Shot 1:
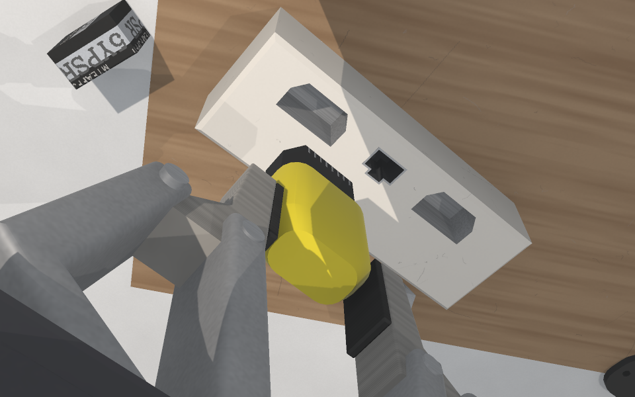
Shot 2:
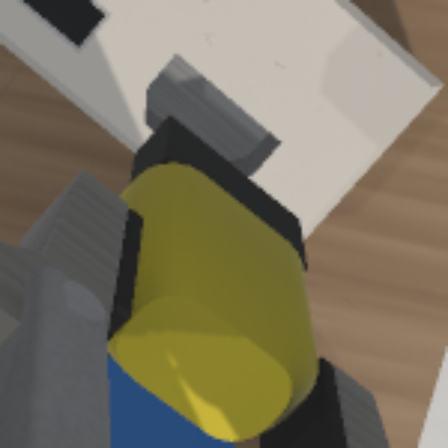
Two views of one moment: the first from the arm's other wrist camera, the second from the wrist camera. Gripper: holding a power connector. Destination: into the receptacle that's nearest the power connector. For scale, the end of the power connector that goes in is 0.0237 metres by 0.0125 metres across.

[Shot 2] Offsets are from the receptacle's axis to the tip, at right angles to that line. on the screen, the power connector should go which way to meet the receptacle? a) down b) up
b
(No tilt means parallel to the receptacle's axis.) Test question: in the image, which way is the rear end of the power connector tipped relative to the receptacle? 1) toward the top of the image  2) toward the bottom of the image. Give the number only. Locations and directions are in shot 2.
2
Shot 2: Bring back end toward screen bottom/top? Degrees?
Toward screen top, 8°
